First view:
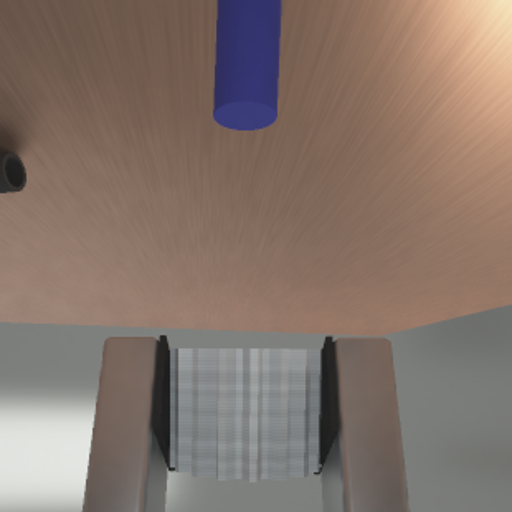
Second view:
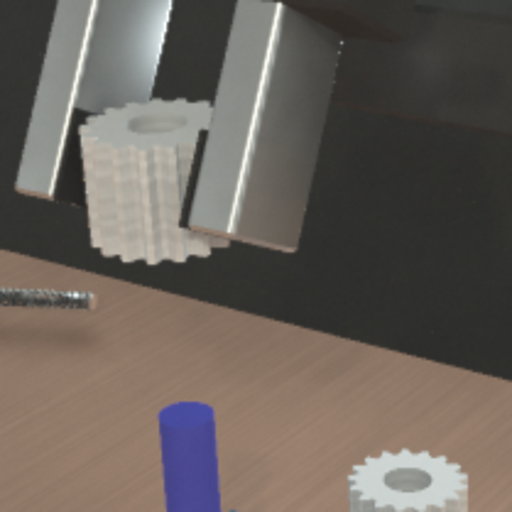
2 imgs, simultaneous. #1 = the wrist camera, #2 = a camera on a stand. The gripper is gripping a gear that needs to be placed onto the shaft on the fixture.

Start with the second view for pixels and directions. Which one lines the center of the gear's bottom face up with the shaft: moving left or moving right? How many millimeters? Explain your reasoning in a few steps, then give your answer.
Leading end at (165, 232), shaft at (186, 414)
Gap along the axis ≈ 37.3 mm
Pushed straight on, it lands at (180, 425)
Its miss has a component of 6.4 px left
Scale that way ≈ 5.49 px/mm
Offset = 6.4 / 5.49 = 1.2 mm
Final answer: right, 1.2 mm
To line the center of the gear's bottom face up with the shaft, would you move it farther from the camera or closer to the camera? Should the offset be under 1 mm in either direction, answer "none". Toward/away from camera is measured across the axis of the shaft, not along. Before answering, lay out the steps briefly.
The second view: leading end at (165, 232), shaft at (186, 414)
The first view: leading end at (245, 349), shaft at (245, 116)
Let g be the gap along the axis, d the offset away from the second view's camera, and s the offset to the right in the second view
s ≈ -1.2 mm
In the second view it looks 31.2 mm out along the axis: 0.89 g + 0.46 d = 31.2
In the first view it looks 35.6 mm out along the axis: 0.91 g - 0.32 d - 0.26 s = 35.6
Solving: g = 37.3 mm, d = -4.3 mm
Final answer: farther
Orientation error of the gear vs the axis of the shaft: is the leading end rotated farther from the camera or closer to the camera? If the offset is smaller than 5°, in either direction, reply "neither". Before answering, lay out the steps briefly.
Leading end at (165, 232)
20 mm back along its center line: (156, 123)
If it were straight, that would be at (157, 121)
The difference has a component of 1.7 px closer to the camera
At about 1.63 px/mm, that's 1.7 / 1.63 = 1.0 mm
Its rear end leans asin(1.0 / 20) = 3° that way, so its leading end points farther from the camera
Final answer: neither
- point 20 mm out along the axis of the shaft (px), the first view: (240, 241)
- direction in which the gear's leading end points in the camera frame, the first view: [0.01, -1.00, -0.08]
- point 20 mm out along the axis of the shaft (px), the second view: (178, 314)
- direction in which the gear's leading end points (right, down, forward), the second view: [0.07, 0.93, 0.35]
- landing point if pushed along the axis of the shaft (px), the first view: (254, 127)
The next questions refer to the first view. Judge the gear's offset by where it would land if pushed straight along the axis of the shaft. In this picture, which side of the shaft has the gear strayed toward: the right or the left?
It has strayed toward the right.
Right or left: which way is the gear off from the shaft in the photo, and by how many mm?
Right, 1.6 mm
